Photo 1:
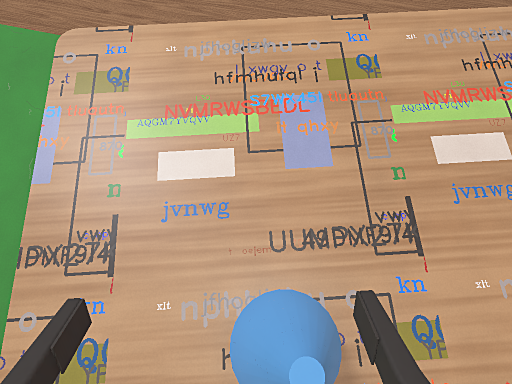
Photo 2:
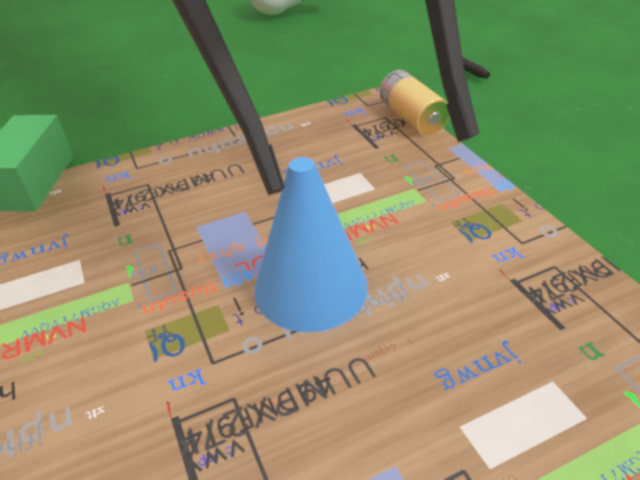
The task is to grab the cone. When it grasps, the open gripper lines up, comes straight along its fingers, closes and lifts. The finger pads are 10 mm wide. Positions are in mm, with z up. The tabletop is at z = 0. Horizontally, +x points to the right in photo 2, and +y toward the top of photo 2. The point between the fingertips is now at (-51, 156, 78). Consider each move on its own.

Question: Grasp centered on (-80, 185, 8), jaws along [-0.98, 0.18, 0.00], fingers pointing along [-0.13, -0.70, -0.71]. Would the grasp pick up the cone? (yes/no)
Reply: no

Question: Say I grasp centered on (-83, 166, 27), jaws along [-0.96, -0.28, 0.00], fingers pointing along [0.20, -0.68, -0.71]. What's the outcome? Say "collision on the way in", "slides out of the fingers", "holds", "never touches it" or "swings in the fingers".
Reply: holds

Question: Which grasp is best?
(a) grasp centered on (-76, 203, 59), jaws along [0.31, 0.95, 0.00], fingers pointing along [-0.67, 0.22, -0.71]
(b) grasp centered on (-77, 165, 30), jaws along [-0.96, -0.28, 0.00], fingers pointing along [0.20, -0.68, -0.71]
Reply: (b)

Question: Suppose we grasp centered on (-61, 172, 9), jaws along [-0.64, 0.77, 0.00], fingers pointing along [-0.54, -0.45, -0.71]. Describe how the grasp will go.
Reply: A finger catches its edge, and pushes it aside.

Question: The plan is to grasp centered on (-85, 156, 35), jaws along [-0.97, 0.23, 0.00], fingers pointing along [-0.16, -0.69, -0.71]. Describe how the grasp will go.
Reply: It's held firmly, and lifts cleanly.

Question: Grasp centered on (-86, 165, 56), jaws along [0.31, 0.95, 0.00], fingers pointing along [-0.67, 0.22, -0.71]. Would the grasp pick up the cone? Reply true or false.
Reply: true

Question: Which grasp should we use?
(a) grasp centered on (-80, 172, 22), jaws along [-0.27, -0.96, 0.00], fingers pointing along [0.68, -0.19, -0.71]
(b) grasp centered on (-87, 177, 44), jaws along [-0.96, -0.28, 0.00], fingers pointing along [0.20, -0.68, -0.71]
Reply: (a)

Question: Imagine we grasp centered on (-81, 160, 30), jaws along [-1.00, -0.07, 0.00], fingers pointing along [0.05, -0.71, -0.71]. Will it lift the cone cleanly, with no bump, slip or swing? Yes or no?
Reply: Yes
